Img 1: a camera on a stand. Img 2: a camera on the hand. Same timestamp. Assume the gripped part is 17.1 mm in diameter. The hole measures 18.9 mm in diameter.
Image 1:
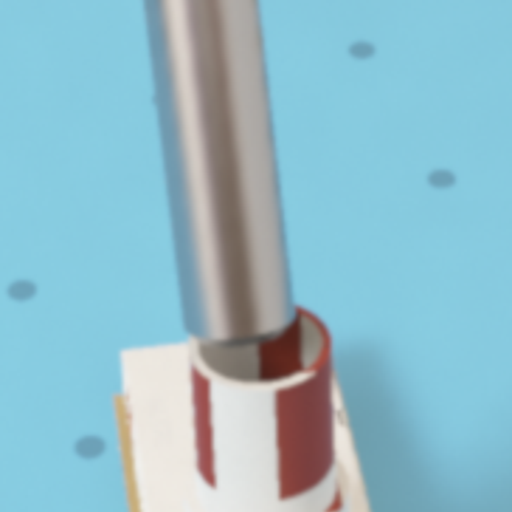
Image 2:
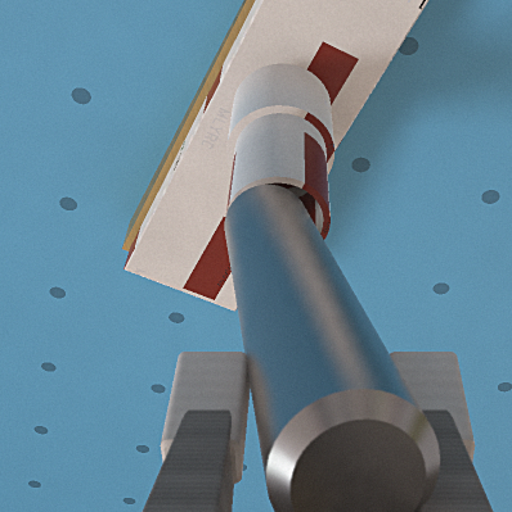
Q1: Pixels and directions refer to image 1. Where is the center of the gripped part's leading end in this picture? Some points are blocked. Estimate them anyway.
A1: [240, 333]

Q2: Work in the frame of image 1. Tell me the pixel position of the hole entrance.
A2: [259, 344]

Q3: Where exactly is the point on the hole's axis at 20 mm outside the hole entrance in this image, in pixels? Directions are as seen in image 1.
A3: [254, 236]

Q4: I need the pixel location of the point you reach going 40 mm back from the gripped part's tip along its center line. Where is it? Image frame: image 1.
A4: [210, 74]

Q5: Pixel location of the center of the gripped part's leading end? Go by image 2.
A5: [265, 222]

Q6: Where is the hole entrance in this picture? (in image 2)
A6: [278, 221]

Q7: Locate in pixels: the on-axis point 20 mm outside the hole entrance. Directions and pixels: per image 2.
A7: [276, 282]

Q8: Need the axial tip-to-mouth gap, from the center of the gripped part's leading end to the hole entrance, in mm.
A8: 2.5 mm

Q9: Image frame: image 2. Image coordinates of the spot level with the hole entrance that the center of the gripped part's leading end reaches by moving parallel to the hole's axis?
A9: [266, 215]

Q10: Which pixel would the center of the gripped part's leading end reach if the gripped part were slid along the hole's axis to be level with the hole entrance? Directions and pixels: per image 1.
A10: [241, 346]

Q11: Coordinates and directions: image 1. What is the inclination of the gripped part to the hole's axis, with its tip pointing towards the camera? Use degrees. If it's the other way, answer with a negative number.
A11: +20

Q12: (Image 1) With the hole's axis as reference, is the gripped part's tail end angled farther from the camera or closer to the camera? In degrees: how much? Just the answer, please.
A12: farther, 20°

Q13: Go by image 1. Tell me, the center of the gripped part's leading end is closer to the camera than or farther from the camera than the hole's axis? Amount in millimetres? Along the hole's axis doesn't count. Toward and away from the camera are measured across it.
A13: closer, 0.2 mm
